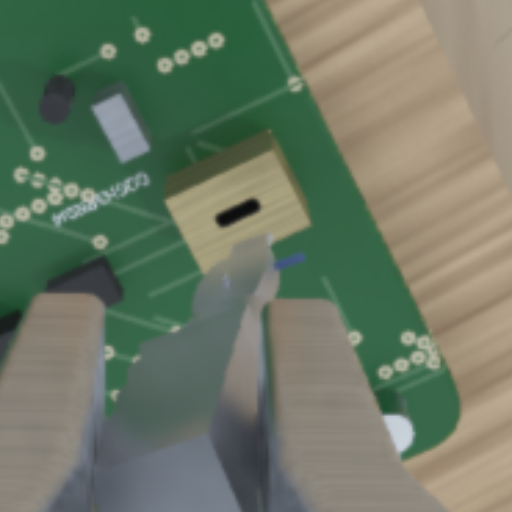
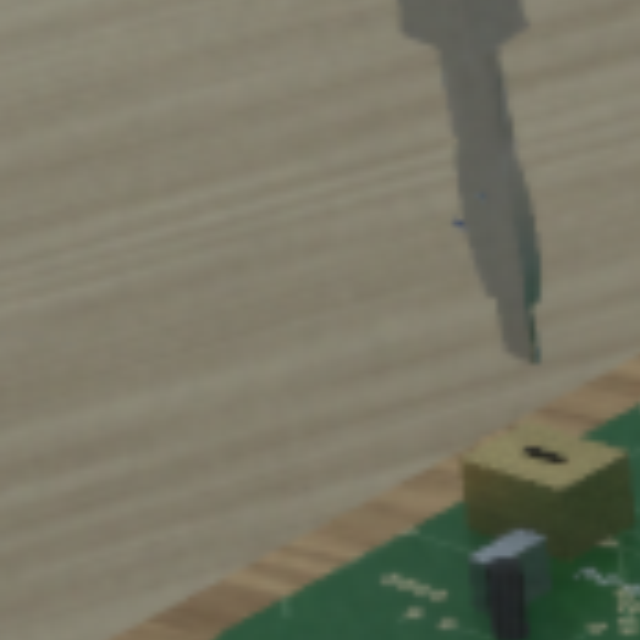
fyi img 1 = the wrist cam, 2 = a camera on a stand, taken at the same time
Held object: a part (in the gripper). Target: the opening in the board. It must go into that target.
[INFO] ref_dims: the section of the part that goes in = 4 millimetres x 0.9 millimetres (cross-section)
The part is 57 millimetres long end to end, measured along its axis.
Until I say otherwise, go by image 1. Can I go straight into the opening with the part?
No. Tilt the part's tail end 6.6 degrees right and 6.4 degrees to the far side, pivoting on its tip. Turn it 3.2 degrees counterclockwise, as seen from its tail end. Move the part 1.2 mm left. Then slide it straight in.

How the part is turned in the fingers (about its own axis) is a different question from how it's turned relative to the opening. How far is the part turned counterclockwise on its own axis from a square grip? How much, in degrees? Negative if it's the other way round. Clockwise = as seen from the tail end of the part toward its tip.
24.3
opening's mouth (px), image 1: (238, 212)
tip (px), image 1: (252, 242)
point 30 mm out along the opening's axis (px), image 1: (246, 343)
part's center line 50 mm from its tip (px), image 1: (180, 457)
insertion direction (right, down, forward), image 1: [0.00, -0.28, 0.96]
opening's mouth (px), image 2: (544, 455)
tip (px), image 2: (523, 356)
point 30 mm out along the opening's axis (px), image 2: (510, 141)
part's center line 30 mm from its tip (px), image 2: (470, 64)
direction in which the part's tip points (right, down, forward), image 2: [0.03, 0.80, 0.59]
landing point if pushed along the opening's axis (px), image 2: (533, 452)
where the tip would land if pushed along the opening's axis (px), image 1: (249, 207)
